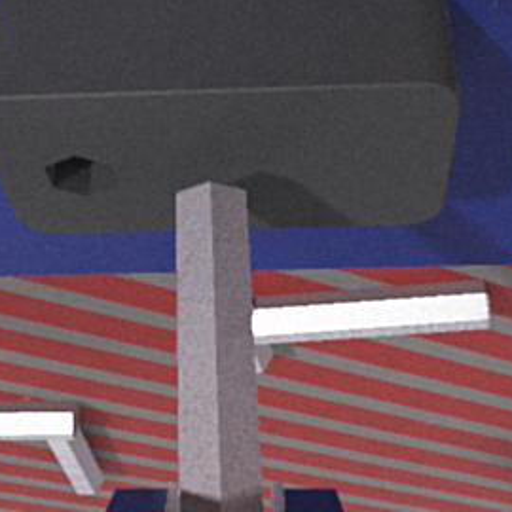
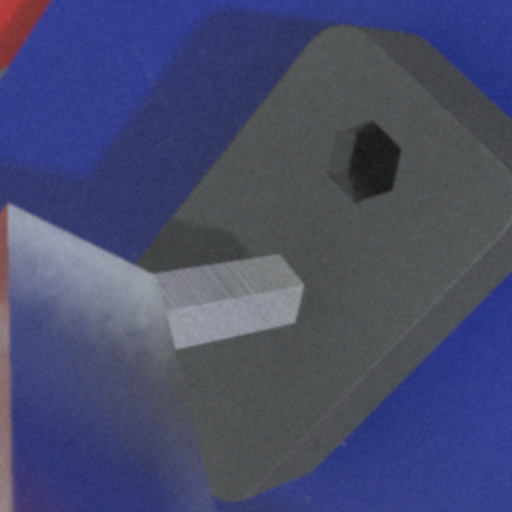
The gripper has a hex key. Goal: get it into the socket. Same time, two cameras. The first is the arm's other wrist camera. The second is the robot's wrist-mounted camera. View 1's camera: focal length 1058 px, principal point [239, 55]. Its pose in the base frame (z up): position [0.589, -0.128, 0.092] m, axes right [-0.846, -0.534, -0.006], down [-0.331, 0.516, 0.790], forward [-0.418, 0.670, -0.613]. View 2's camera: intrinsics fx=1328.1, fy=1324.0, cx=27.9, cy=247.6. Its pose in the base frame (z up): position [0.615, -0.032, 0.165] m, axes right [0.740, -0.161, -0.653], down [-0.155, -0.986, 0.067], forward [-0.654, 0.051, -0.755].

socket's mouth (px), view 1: [81, 176]
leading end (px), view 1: [211, 197]
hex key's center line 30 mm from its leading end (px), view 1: [220, 460]
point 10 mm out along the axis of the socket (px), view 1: [73, 249]
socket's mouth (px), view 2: [363, 161]
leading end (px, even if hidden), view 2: [273, 291]
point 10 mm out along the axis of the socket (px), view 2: [321, 163]
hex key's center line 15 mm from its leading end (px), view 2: [196, 306]
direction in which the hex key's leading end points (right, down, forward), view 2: [0.69, -0.08, 0.72]
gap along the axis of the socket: 6 mm
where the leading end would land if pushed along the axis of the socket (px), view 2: [298, 287]
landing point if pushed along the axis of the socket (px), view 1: [212, 155]
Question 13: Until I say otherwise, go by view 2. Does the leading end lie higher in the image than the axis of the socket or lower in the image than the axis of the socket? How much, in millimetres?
lower, 14 mm
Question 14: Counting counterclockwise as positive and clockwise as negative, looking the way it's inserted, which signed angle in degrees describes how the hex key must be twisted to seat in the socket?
3°
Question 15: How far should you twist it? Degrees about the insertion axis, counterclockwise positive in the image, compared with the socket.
+3
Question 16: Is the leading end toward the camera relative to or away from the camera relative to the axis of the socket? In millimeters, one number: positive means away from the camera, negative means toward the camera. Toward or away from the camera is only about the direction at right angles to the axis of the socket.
10
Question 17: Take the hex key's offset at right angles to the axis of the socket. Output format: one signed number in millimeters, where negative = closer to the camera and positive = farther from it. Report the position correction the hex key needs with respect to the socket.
-10
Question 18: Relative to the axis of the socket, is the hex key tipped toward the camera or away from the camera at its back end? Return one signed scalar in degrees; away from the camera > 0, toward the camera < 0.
3
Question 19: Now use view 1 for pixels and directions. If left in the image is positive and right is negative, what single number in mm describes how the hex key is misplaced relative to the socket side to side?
-16 mm
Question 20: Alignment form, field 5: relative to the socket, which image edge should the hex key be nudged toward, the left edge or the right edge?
Left edge
